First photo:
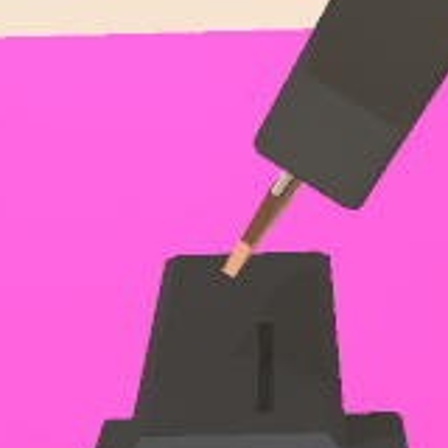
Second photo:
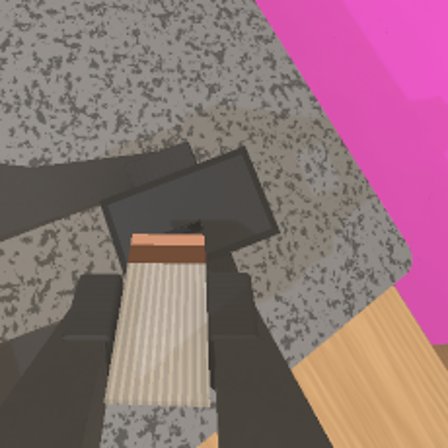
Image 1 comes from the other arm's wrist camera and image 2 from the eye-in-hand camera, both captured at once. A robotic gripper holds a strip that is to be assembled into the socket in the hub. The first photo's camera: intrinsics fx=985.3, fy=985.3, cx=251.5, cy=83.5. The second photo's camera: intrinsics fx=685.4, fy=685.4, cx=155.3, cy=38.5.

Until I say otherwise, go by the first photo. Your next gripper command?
Swing the strip's rear end 26° left and 14° farther from the camera, pivoting on its tip. Roll it 21° counterclockwise, as seen from its rear end. Then slide it straight in.
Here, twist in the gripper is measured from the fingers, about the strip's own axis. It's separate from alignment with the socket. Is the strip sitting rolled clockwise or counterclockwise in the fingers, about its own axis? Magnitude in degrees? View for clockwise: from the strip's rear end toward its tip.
Clockwise, 2°
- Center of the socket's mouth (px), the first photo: [263, 362]
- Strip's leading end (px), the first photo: [258, 235]
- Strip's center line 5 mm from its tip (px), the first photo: [279, 198]
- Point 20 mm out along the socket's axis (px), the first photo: [253, 182]
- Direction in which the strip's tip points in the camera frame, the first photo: [-0.40, 0.76, 0.51]
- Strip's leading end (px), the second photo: [168, 237]
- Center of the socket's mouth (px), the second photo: [169, 236]
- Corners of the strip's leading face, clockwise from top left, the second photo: [132, 233], [204, 235], [204, 240], [132, 239]
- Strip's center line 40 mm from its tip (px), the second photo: [158, 383]
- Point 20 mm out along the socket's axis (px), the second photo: [168, 236]
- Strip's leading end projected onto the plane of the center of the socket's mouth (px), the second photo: [169, 237]
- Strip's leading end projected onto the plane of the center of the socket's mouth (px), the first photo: [265, 362]
